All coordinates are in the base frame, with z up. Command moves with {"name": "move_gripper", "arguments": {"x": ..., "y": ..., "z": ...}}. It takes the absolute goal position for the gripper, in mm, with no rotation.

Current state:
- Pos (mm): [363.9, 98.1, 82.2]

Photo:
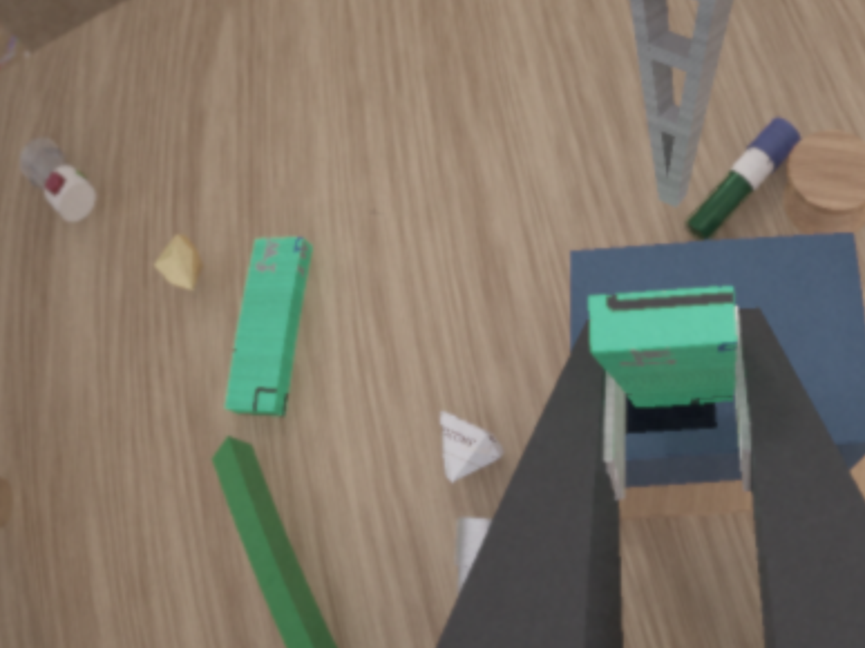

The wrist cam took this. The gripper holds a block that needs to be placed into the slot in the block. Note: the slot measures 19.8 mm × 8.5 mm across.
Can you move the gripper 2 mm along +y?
{"name": "move_gripper", "arguments": {"x": 363.9, "y": 100.1, "z": 82.2}}
